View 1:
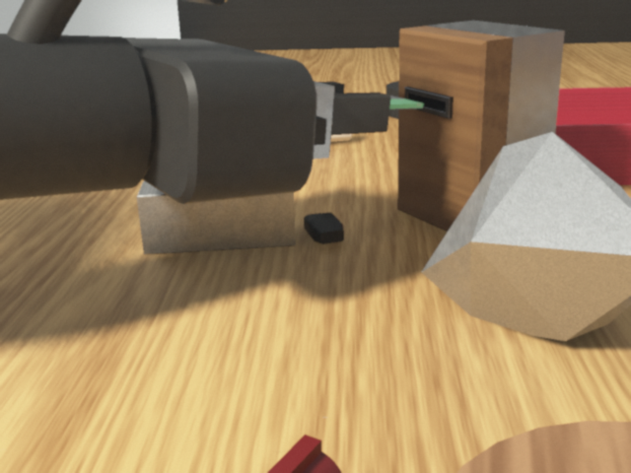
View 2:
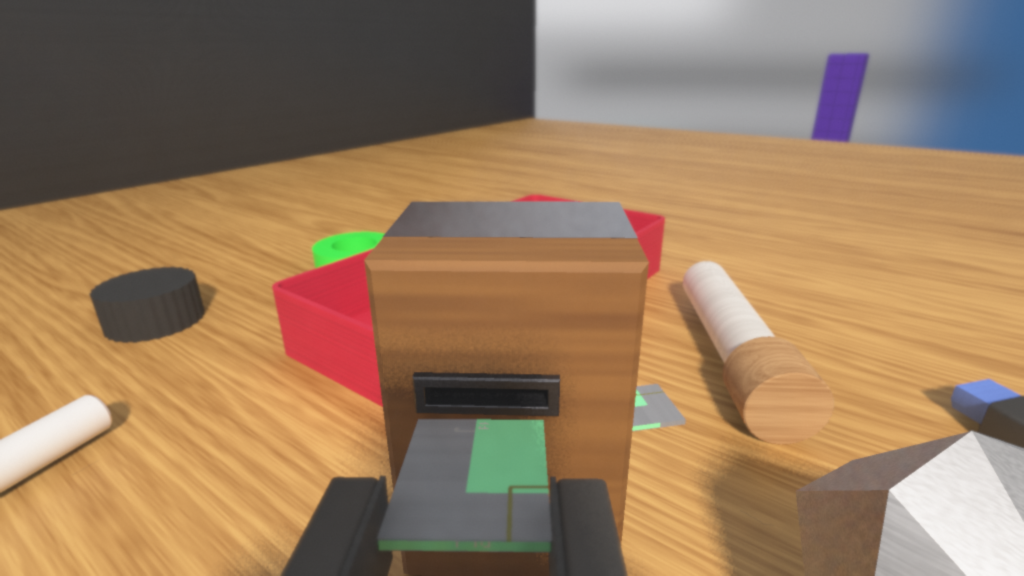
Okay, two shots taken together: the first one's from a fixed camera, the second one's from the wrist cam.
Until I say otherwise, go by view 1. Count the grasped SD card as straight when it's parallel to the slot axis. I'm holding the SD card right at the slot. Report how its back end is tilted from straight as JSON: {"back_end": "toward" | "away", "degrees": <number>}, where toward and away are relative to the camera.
{"back_end": "toward", "degrees": 3}

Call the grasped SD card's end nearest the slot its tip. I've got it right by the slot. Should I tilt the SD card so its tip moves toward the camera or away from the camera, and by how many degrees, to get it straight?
Tip toward the camera, 3°

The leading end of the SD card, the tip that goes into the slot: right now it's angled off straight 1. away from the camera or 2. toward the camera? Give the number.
1

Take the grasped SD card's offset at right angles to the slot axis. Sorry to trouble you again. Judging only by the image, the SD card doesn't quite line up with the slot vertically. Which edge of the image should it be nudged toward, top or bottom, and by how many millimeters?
Bottom, 2.0 mm

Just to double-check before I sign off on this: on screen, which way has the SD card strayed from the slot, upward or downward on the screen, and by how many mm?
Upward, 2.0 mm

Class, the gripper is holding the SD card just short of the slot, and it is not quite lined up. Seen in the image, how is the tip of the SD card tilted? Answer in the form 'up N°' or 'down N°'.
down 6°

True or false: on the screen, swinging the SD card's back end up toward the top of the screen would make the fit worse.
True

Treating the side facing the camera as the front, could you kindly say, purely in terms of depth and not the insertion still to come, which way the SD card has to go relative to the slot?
Toward the back
